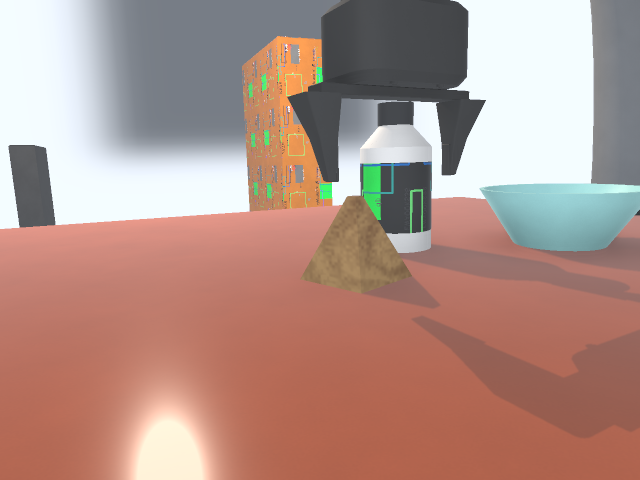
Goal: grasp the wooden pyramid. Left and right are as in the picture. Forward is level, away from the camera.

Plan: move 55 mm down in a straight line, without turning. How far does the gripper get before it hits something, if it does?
About 27 mm
